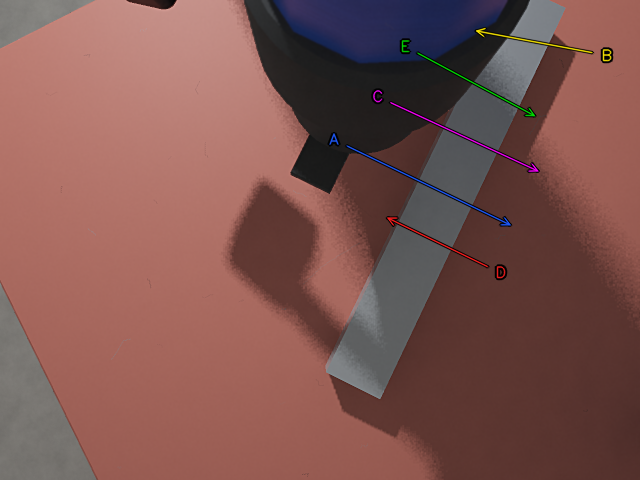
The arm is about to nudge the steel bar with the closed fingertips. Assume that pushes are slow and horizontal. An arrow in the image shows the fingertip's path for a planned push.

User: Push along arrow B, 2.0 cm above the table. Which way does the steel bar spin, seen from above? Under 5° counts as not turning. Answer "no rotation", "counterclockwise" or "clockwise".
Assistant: counterclockwise

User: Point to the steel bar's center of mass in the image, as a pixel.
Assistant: (444, 188)
